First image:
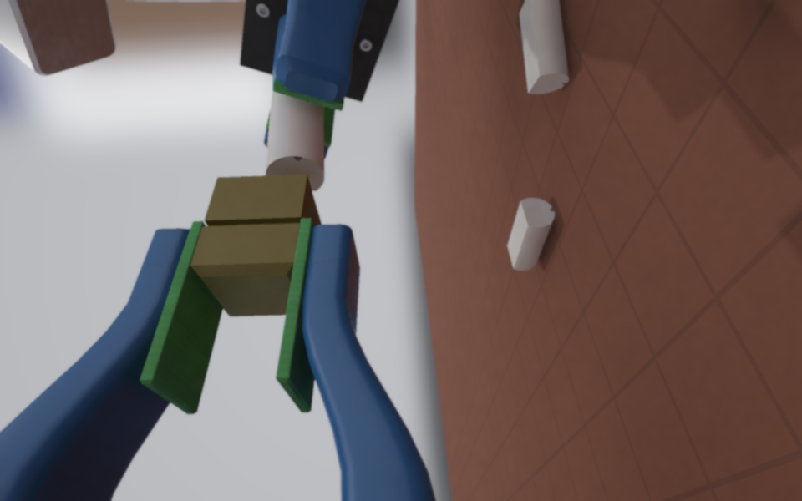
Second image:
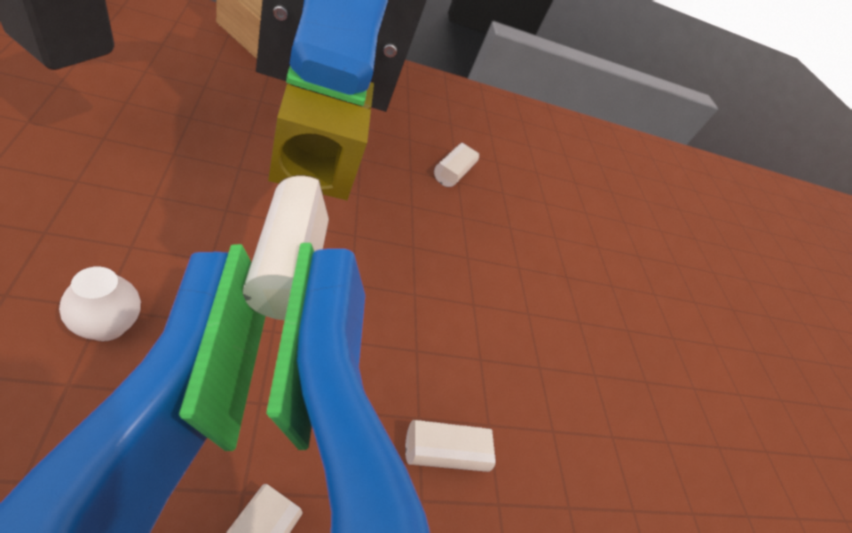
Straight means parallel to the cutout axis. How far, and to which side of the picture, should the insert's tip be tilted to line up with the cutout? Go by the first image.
6° to the left
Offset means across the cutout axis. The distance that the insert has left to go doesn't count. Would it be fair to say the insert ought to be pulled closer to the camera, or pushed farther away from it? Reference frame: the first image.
pushed
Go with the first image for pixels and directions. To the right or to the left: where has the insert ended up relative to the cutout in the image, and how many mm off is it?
To the right, 3.6 mm
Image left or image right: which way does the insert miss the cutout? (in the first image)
Image right
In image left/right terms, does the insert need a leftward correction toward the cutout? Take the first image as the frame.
Yes
